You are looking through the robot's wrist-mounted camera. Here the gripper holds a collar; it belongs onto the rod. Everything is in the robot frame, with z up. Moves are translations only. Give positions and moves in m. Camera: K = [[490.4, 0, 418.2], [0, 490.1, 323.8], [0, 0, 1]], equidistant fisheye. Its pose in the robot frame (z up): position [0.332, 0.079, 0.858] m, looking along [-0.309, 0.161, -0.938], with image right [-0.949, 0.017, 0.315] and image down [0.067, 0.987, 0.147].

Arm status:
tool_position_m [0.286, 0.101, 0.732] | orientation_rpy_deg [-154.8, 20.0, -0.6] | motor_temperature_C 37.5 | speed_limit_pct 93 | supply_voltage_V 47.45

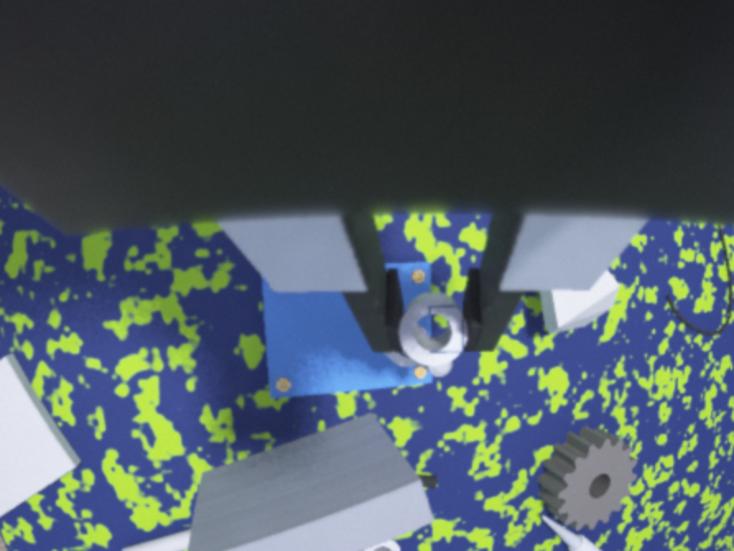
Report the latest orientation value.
[-154.8, 20.0, -0.6]
